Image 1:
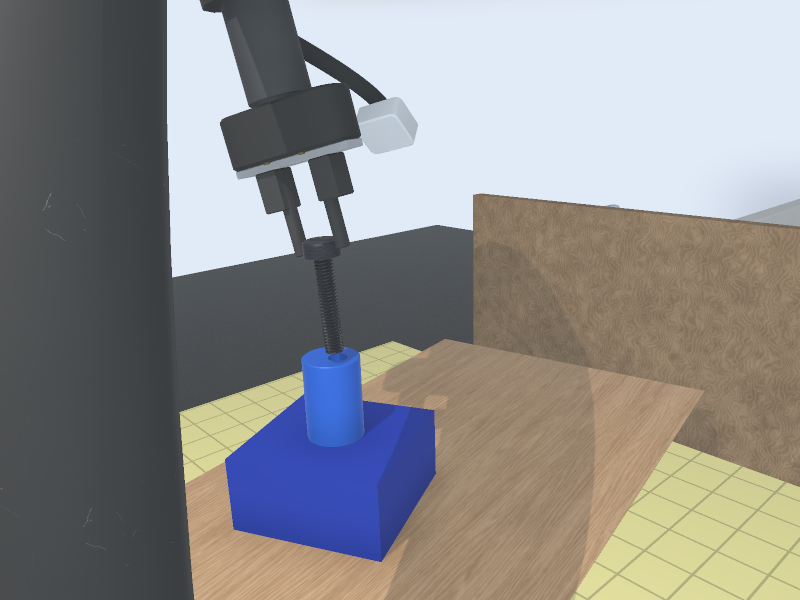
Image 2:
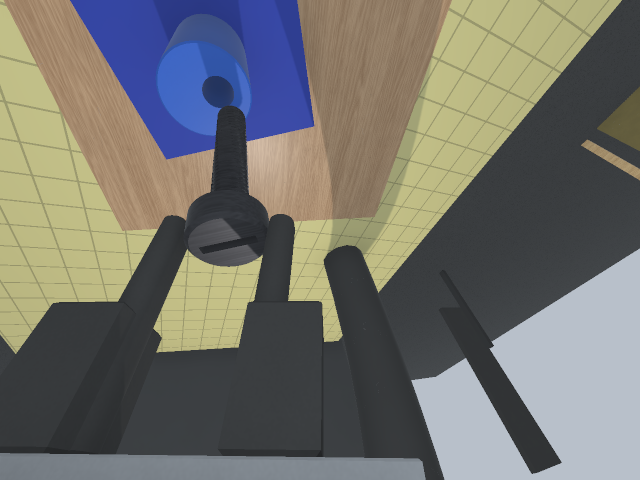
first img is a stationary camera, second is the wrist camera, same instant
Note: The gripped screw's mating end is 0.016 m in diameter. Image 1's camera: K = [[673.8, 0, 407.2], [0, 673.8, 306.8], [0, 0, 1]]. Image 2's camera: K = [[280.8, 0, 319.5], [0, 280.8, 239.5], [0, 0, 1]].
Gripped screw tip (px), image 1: x=334, y=351
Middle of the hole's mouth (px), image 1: x=337, y=357
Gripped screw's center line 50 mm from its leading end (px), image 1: x=327, y=294
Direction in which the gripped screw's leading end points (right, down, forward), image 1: [0.08, 0.94, 0.32]
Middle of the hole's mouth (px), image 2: x=218, y=92
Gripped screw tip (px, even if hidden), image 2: x=231, y=118
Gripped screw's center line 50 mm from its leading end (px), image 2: x=230, y=169
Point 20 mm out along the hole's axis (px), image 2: x=217, y=106
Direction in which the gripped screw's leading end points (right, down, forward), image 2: [-0.19, -0.75, 0.63]
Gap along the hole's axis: 10.4 mm
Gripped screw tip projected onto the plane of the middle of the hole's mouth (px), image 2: x=231, y=111
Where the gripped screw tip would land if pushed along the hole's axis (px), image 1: x=335, y=362
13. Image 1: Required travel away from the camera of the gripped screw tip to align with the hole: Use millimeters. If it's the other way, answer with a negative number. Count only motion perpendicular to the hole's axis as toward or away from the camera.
+11.8
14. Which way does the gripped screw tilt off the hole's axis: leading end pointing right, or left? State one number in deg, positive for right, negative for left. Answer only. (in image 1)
+3
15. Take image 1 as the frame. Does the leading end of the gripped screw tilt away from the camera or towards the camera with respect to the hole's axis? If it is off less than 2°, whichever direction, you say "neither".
neither
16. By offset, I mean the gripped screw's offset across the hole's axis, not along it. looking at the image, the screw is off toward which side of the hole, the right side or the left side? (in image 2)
the right side
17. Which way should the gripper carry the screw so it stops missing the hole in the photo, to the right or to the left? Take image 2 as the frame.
It should carry it to the left.
